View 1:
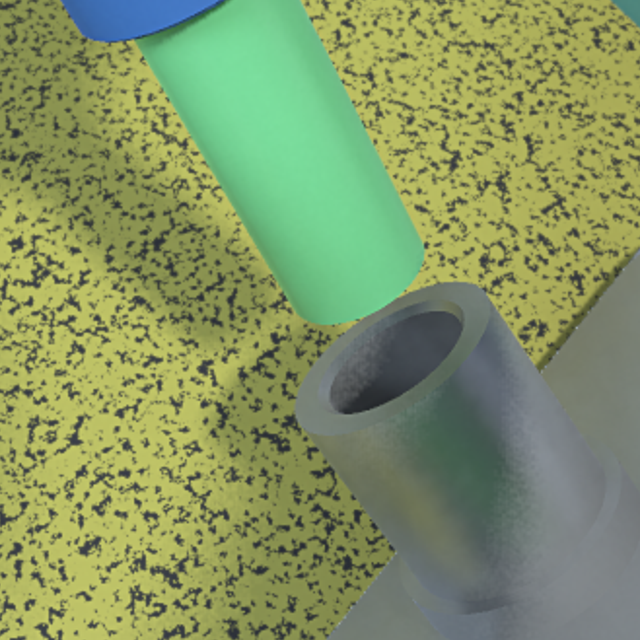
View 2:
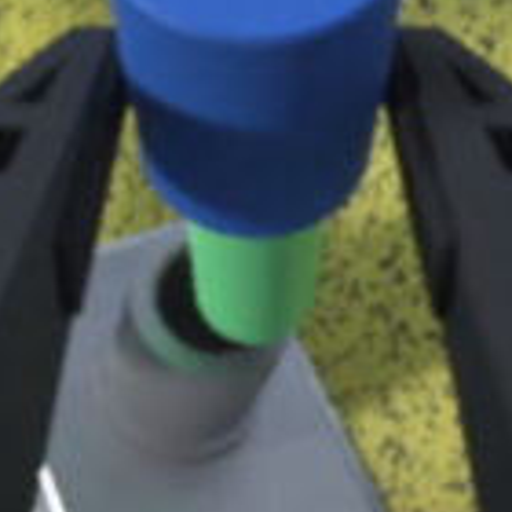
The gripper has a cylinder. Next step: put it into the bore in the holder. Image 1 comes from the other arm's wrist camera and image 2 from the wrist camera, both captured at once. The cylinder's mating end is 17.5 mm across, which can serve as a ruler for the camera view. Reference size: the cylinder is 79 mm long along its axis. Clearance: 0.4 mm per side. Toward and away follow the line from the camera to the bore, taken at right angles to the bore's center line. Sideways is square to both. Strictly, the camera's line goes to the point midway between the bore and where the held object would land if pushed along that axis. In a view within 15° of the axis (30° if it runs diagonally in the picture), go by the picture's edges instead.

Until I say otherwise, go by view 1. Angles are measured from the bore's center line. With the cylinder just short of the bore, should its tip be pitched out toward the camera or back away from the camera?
Out toward the camera

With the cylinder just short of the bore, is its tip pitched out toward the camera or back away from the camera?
Back away from the camera

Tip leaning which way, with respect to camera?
Away from the camera.

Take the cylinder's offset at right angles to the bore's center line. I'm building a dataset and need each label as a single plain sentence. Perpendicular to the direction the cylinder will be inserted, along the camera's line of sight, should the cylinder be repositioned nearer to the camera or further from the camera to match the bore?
It should be repositioned nearer to the camera.

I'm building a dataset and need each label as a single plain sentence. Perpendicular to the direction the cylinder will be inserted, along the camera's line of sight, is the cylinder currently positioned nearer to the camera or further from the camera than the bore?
It is positioned further from the camera.

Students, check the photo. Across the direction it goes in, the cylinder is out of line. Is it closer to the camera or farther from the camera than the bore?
Farther

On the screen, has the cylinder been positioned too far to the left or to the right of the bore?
It has been positioned too far to the right.

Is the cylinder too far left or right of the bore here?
right

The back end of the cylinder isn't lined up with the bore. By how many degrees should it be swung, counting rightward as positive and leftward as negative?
-5°

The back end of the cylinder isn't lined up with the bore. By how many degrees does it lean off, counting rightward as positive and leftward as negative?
+5°

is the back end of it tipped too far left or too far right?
right
